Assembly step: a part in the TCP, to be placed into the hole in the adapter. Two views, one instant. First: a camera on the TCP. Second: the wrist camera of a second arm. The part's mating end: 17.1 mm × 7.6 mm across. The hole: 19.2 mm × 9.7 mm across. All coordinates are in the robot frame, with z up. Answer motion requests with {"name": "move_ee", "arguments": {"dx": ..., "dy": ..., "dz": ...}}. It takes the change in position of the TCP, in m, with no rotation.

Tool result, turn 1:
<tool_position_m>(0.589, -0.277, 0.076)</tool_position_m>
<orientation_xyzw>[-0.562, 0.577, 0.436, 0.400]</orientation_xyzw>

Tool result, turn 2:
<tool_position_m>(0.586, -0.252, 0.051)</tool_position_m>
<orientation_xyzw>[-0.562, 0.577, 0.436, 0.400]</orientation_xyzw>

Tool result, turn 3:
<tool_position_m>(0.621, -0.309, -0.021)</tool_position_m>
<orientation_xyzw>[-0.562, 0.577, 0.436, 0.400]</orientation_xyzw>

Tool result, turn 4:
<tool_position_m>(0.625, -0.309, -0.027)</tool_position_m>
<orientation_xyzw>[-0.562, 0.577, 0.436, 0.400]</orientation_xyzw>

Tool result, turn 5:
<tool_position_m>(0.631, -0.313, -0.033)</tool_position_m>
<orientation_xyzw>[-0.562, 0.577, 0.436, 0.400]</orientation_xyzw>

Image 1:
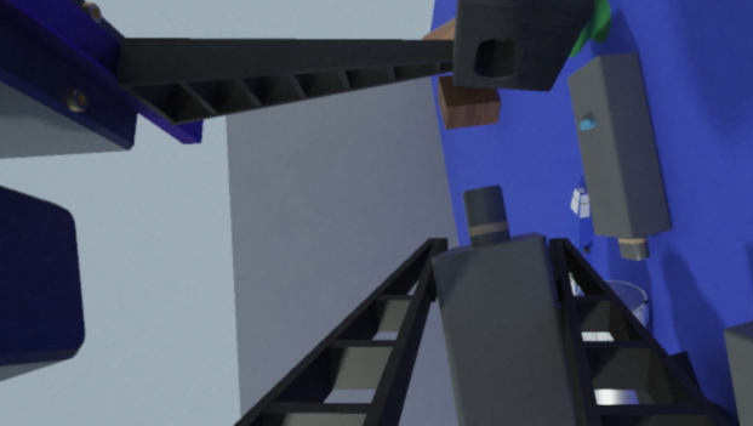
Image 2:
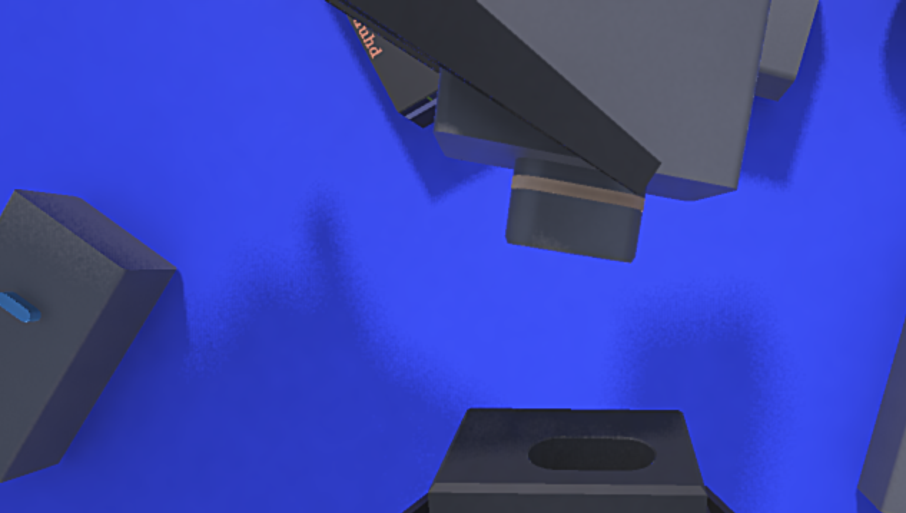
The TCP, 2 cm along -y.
{"name": "move_ee", "arguments": {"dx": 0.000, "dy": -0.020, "dz": 0.000}}
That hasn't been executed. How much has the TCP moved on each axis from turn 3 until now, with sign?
(0.010, -0.004, -0.012)
